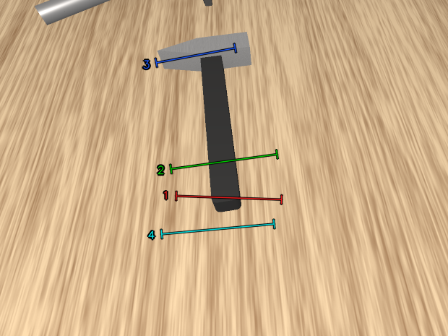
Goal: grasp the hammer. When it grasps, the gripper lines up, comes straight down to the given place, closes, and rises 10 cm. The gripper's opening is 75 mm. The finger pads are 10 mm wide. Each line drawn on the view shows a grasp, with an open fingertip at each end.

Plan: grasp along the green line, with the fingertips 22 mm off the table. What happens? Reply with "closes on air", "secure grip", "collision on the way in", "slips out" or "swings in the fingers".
closes on air
